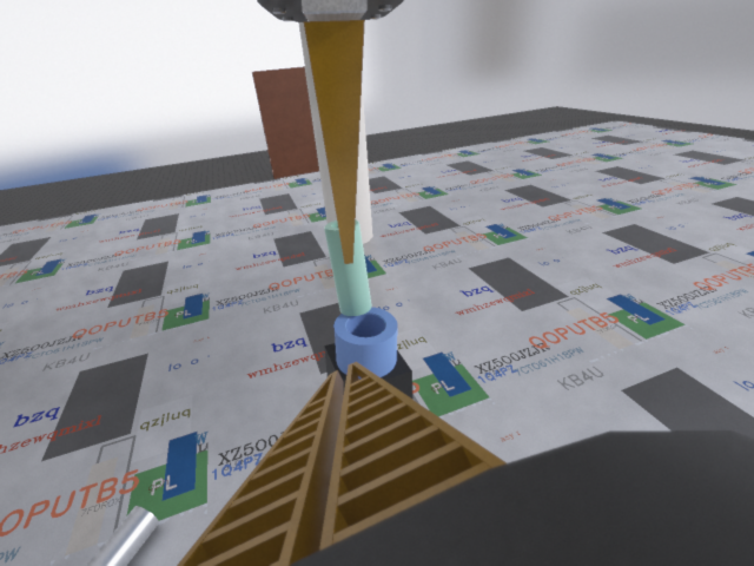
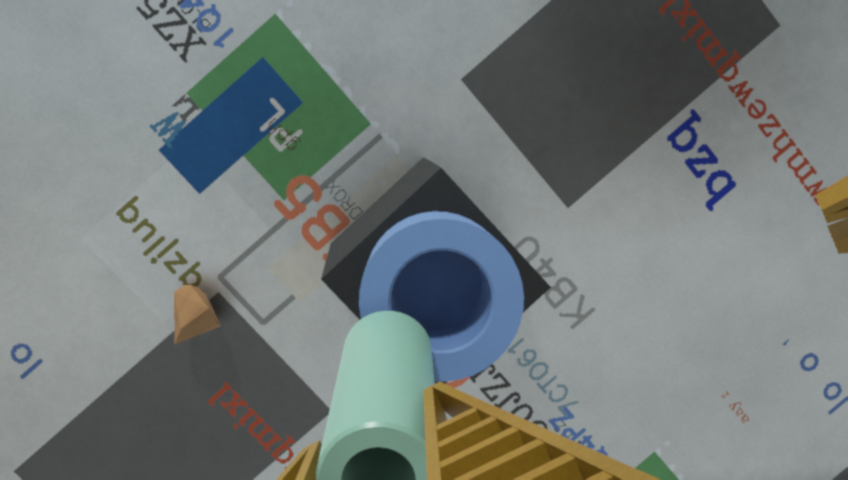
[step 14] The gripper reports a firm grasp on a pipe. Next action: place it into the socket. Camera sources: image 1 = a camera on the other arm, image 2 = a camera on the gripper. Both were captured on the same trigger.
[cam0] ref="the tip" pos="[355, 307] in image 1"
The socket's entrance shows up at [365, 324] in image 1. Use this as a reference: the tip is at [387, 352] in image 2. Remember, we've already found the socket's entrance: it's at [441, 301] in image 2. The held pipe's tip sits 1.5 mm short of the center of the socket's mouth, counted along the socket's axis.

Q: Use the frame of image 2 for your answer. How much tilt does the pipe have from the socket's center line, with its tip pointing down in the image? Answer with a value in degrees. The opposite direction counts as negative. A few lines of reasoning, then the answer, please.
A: Tip at [387, 352]
50 mm back along its center line: [379, 469]
If it were straight, that would be at [382, 429]
The difference has a component of 40.8 px down in the image
At about 6.09 px/mm, that's 40.8 / 6.09 = 6.7 mm
Its tail end leans asin(6.7 / 50) = 8° that way, so its tip points up in the image
So: -8
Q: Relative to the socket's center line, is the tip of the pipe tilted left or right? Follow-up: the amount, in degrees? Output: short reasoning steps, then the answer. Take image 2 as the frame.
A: Tip at [387, 352]
50 mm back along its center line: [379, 469]
If it were straight, that would be at [382, 429]
The difference has a component of 3.0 px left
At about 6.3 px/mm, that's 3.0 / 6.3 = 0.5 mm
Its tail end leans asin(0.5 / 50) = 1° that way, so its tip points right
So: right, 1 degree
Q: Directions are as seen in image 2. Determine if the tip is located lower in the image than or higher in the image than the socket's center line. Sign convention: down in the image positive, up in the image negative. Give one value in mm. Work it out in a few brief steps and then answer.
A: Tip at [387, 352], socket at [441, 301]
Gap along the axis ≈ 1.5 mm
Pushed straight in, it lands at [387, 351]
Its miss has a component of 49.8 px down in the image
Scale that way ≈ 4.4 px/mm
Offset = 49.8 / 4.4 = 11.3 mm
So: 11.3
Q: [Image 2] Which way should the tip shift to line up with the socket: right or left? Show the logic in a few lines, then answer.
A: Tip at [387, 352], socket at [441, 301]
Gap along the axis ≈ 1.5 mm
Pushed straight in, it lands at [387, 351]
Its miss has a component of 53.9 px left
Scale that way ≈ 4.47 px/mm
Offset = 53.9 / 4.47 = 12.1 mm
So: right
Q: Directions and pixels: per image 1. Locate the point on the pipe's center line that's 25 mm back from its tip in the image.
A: [349, 271]
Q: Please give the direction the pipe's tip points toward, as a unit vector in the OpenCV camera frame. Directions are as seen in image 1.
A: [0.13, 0.88, 0.46]
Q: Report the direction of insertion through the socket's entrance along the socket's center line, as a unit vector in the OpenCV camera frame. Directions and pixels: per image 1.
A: [0.01, 0.86, 0.51]
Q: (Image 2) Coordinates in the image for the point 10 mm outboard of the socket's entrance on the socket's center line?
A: [444, 309]
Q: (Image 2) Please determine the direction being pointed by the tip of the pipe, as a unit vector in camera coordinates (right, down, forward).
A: [-0.02, -0.23, 0.97]
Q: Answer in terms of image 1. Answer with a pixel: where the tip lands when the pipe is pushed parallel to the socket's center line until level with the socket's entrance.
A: [355, 309]
